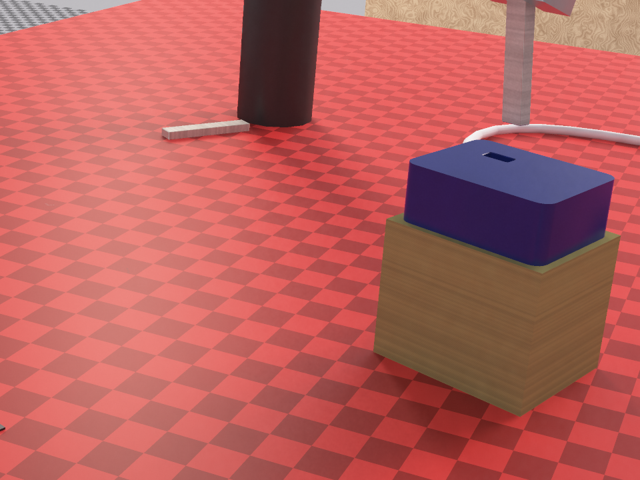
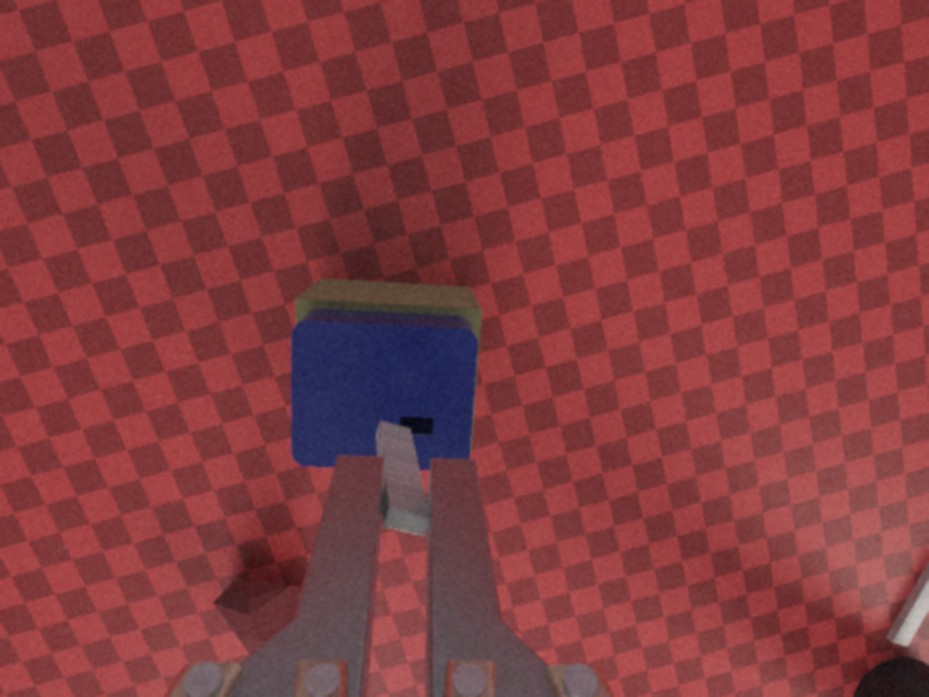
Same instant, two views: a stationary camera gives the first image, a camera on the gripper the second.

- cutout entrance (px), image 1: (498, 157)
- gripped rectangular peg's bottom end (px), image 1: (515, 123)
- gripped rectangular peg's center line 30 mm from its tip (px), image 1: (520, 24)
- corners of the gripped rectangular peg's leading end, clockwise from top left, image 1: (501, 121), (511, 120), (529, 124), (519, 126)
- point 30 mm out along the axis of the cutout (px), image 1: (511, 63)
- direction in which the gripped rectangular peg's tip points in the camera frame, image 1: [0.01, 0.95, 0.31]
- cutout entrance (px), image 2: (416, 425)
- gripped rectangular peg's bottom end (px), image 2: (393, 431)
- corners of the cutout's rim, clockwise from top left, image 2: (399, 416), (433, 417), (432, 435), (399, 433)
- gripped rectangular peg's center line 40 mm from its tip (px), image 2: (404, 504)
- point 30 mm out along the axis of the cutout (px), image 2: (415, 471)
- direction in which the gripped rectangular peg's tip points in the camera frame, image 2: [-0.17, -0.24, 0.96]
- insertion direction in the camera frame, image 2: [-0.07, -0.24, 0.97]
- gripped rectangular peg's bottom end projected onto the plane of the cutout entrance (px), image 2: (395, 414)
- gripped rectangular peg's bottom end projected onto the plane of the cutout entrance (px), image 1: (510, 163)
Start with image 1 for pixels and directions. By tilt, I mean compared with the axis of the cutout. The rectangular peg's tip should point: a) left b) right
a
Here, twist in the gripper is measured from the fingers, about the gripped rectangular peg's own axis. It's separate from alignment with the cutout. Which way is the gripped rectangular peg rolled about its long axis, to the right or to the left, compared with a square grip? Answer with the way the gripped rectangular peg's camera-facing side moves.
left
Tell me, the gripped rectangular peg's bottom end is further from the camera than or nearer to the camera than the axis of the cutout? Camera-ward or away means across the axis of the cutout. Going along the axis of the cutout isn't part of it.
nearer
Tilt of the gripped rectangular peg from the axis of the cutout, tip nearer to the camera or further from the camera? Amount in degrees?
nearer, 2°
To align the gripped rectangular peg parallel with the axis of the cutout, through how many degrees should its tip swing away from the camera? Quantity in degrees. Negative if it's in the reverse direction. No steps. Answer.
+2
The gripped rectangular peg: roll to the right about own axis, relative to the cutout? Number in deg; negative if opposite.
-16
